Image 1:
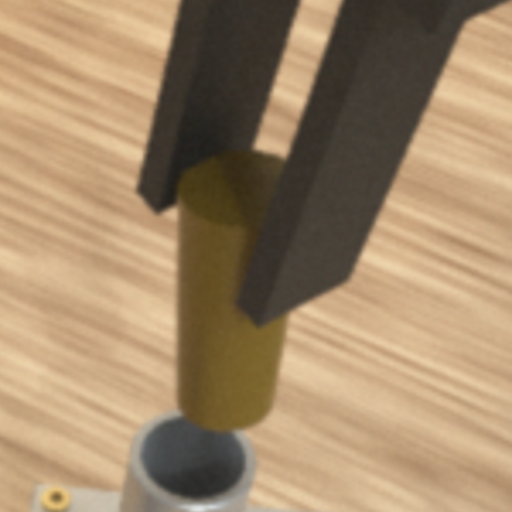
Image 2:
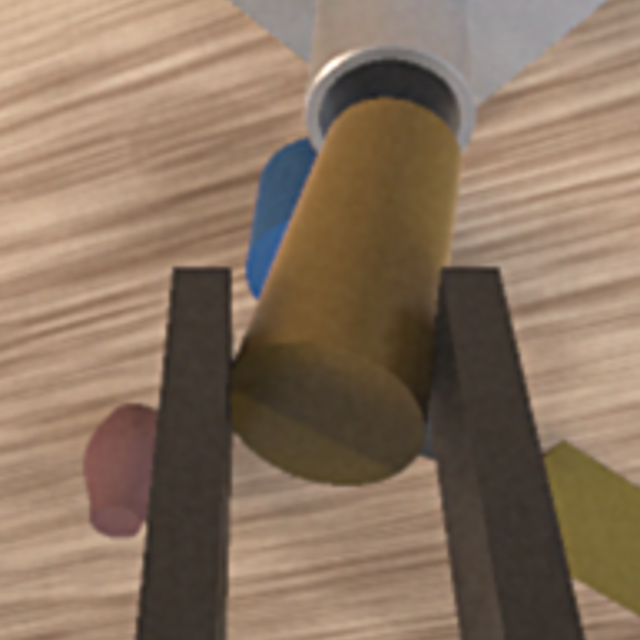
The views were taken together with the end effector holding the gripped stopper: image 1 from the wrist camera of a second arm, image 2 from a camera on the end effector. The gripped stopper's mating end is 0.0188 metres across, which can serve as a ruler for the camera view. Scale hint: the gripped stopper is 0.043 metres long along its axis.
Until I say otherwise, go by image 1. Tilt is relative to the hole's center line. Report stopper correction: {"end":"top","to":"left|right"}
{"end":"top","to":"right"}
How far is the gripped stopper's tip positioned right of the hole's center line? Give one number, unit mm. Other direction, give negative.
+3
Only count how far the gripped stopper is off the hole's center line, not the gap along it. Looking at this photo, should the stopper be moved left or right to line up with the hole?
It should be moved left.
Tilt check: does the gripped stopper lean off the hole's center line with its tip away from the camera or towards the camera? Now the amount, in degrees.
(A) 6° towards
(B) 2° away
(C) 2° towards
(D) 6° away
A
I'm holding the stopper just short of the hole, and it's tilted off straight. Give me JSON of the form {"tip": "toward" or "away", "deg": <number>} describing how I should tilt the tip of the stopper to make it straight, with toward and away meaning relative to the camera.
{"tip": "away", "deg": 6}
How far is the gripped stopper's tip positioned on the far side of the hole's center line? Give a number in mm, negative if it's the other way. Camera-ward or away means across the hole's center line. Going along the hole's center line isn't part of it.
+3
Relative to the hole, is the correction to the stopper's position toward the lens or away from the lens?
Toward the lens
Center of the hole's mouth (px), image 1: [193, 456]
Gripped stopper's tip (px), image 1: [224, 397]
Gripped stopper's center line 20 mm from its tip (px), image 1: [233, 306]
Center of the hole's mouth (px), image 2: [389, 119]
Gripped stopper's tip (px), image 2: [392, 157]
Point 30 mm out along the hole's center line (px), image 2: [386, 267]
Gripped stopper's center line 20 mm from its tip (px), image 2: [364, 262]
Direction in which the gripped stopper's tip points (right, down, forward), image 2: [0.24, -0.58, 0.78]
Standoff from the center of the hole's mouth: 14 mm
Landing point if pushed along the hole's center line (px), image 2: [393, 94]
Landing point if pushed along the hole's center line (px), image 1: [212, 448]
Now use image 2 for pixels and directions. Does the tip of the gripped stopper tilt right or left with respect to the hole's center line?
Right
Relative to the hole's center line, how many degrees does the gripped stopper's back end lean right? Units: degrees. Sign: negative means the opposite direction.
-9
